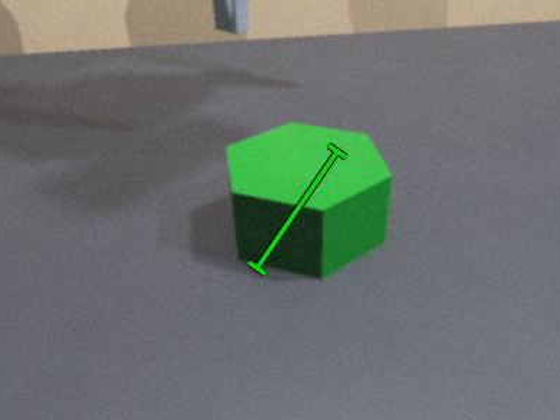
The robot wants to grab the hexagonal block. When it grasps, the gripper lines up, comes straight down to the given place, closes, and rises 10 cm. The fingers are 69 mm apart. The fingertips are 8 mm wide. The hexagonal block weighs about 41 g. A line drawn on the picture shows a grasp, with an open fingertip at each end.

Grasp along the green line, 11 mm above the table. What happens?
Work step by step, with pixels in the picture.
Open fingertips: [257, 268] and [337, 151]
Way in: clear.
The fingers overlap it by 14 mm from their tips.
Width at the pads: 45 mm
Once gripped, the pads press on it head-on.
Weight: about 41 g
Center of mass: [305, 194], 0 mm horizontally from the middle of where it's gripped
The pads can hold that.
Answer: It's held firmly, and lifts cleanly.
